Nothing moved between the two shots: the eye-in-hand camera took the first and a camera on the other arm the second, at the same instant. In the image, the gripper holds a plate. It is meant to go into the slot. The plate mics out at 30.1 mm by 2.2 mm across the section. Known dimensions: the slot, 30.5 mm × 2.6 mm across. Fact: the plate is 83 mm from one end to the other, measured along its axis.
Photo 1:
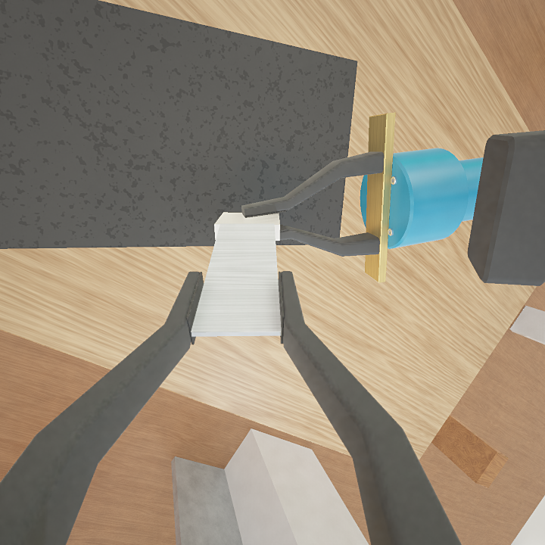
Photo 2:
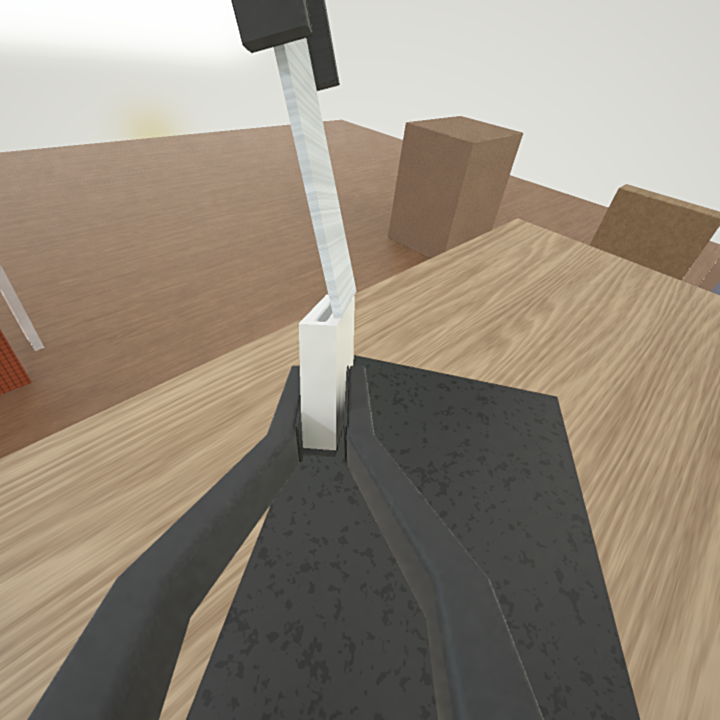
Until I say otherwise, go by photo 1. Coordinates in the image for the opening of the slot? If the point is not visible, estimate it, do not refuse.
(247, 232)

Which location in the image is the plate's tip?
(247, 225)

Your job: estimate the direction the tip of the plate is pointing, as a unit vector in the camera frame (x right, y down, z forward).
[-0.02, -0.57, 0.82]

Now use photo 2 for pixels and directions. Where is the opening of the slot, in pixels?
(330, 307)

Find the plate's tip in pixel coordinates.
(346, 303)

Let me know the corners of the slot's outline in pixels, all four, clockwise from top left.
(334, 297), (343, 297), (325, 321), (314, 321)

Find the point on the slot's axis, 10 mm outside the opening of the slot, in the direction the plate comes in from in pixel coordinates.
(330, 271)

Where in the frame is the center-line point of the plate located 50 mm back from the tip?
(303, 97)

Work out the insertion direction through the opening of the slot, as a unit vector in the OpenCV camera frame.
[-0.03, 0.94, 0.34]

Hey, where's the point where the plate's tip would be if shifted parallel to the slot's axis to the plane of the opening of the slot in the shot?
(346, 308)

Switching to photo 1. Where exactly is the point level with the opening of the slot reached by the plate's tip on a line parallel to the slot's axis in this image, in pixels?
(247, 224)

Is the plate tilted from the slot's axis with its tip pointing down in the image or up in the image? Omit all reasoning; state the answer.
up

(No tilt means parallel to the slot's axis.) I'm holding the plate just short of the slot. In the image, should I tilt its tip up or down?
Down

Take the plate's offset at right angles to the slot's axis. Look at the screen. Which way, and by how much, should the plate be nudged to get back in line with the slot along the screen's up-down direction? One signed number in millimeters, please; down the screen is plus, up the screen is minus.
+4 mm

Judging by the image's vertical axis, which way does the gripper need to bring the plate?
Down

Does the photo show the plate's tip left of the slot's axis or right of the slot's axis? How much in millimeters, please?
0 mm

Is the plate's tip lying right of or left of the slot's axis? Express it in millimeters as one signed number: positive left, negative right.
0

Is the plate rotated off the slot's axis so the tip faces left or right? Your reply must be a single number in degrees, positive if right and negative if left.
-1.4

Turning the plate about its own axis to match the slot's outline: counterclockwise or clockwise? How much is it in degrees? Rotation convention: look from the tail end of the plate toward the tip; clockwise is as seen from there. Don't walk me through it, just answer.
0.0°

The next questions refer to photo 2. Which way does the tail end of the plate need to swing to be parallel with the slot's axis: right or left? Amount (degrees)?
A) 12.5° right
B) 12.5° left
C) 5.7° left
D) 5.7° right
A
